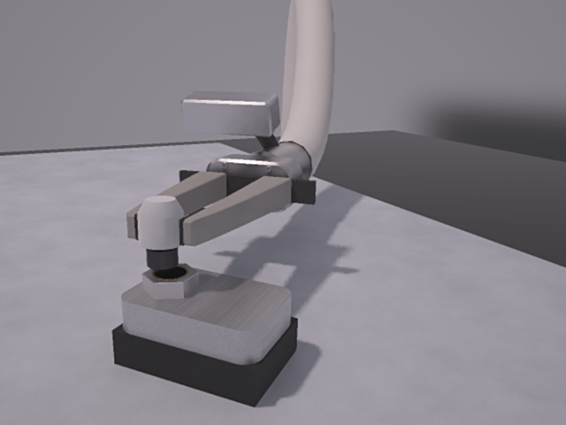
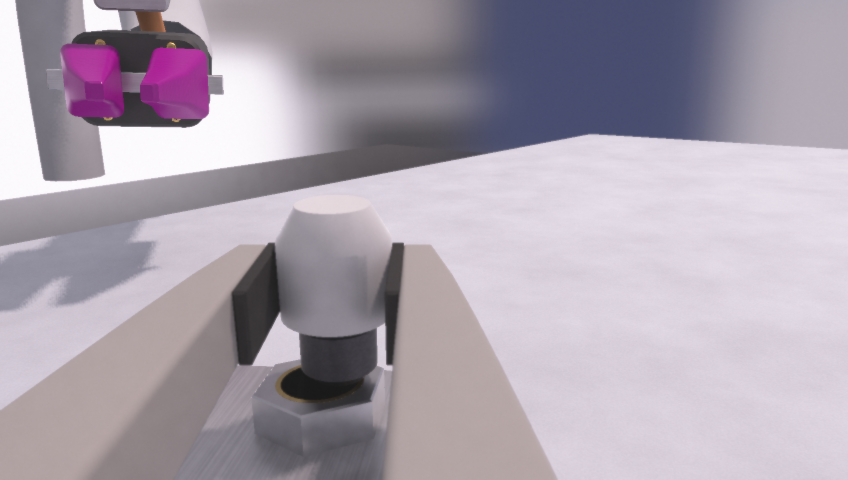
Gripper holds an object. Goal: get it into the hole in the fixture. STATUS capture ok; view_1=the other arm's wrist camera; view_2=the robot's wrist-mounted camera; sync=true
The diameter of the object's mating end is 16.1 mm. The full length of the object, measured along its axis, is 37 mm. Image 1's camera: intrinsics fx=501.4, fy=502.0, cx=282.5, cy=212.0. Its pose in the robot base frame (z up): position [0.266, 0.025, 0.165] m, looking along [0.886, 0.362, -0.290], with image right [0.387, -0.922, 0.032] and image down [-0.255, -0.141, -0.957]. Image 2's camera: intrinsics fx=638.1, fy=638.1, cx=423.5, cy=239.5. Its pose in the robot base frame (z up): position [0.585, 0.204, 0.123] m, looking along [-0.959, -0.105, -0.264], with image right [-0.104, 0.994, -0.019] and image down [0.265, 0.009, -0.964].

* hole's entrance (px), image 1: [170, 272]
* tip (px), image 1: [162, 268]
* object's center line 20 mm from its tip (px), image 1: [161, 231]
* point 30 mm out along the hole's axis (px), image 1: [168, 217]
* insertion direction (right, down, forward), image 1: [-0.03, 0.96, 0.29]
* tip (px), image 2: [340, 372]
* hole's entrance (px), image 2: [320, 380]
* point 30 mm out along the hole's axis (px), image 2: [310, 244]
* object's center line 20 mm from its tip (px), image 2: [336, 284]
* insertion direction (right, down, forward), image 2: [0.02, 0.96, 0.26]
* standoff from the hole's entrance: 1.7 mm
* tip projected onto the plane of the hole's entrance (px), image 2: [340, 379]
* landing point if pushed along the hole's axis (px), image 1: [163, 271]
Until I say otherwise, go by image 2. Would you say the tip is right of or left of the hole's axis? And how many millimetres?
4.3 mm right
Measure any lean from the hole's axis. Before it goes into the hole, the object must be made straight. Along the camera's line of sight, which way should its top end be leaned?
Away from the camera
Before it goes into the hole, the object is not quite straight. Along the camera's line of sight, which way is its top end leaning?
Toward the camera
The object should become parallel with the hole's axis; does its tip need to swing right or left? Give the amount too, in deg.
1° right
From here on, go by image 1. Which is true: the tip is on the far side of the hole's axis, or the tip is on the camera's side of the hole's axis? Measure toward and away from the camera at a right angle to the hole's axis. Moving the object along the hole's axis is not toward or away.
far side
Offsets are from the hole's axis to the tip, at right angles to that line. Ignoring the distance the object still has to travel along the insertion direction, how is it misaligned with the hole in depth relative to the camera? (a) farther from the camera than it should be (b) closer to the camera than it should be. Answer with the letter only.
a
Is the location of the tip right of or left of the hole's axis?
left
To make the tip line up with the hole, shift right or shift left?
right
